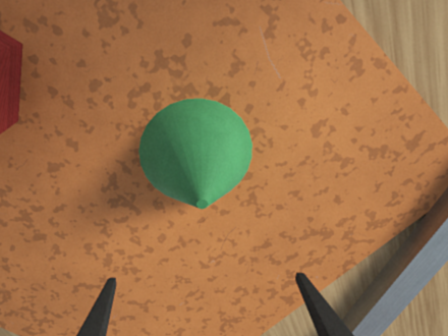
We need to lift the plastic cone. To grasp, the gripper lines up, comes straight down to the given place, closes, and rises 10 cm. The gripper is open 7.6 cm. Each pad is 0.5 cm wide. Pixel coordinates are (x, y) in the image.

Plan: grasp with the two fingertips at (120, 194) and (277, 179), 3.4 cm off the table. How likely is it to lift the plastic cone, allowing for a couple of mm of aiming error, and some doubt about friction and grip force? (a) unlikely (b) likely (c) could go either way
c
